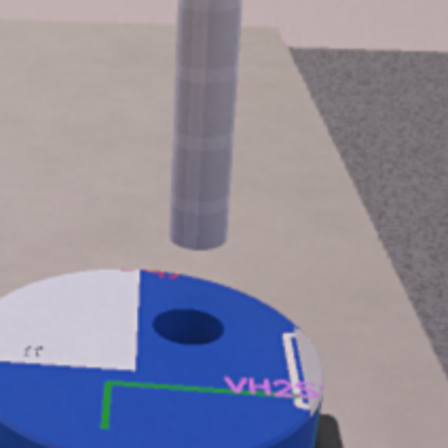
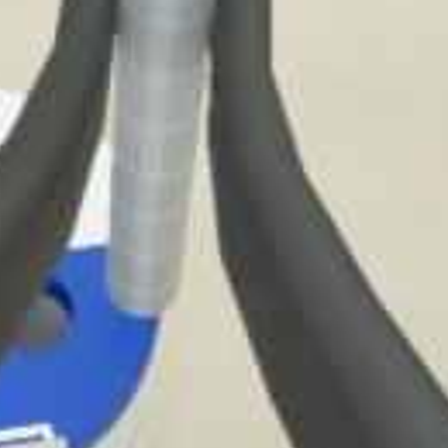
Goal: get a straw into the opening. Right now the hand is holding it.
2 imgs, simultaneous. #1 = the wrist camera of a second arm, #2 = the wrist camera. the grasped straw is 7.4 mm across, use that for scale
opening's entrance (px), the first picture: (188, 326)
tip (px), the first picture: (197, 237)
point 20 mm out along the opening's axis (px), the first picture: (202, 175)
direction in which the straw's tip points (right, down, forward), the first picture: [0.04, 0.87, 0.49]
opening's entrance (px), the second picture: (32, 312)
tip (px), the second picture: (142, 281)
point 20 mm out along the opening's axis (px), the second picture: (34, 237)
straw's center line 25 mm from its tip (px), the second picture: (152, 168)
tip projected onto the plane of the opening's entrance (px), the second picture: (138, 305)
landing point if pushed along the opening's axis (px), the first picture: (193, 284)
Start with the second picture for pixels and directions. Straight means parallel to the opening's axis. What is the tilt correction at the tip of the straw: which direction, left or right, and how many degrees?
Left, 2°
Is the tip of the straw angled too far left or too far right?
Too far right
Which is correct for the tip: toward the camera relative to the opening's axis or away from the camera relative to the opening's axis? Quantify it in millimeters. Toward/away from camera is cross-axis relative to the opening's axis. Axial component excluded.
2.2 mm away
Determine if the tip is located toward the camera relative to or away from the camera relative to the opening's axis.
away
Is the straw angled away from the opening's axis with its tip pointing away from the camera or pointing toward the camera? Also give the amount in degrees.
2° toward
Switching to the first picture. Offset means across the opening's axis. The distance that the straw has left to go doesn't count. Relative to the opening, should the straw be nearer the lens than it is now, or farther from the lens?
Nearer
